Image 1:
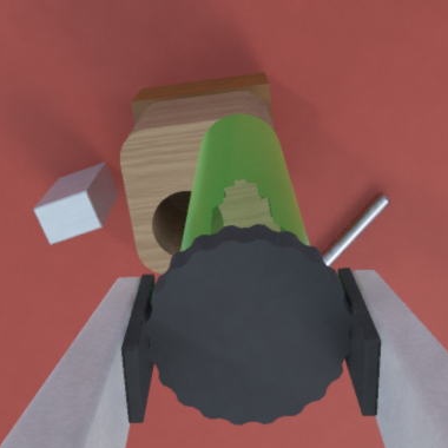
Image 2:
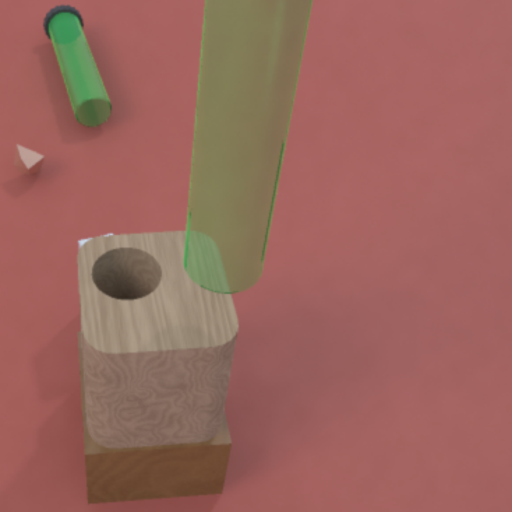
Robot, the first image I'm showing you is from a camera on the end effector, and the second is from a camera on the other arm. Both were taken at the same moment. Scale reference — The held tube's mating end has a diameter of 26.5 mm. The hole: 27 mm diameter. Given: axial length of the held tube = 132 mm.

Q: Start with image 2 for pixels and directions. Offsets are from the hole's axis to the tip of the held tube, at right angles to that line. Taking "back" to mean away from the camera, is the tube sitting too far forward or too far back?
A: too far forward
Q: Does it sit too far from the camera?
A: No.
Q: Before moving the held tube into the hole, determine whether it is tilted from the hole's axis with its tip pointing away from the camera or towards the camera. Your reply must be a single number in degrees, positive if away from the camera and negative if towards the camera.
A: 0
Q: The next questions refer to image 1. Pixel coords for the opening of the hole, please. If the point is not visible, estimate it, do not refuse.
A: (187, 225)
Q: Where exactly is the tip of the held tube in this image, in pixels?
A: (240, 154)
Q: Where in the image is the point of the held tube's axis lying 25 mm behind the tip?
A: (241, 173)
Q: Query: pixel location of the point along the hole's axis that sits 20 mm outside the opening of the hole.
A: (185, 243)
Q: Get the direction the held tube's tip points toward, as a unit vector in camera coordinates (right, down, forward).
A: [0.00, -0.39, 0.92]
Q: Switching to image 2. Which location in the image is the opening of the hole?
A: (126, 272)
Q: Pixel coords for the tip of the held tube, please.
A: (222, 265)
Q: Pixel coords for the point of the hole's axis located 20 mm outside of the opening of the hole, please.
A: (127, 236)
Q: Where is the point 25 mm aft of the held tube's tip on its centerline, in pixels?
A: (229, 211)
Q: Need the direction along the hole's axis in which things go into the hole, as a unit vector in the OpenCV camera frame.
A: [0.02, 0.76, 0.64]
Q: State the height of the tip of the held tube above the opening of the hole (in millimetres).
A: 26.6
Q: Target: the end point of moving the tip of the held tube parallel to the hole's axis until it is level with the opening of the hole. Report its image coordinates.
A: (215, 315)
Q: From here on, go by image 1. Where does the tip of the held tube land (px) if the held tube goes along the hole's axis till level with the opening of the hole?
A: (239, 138)
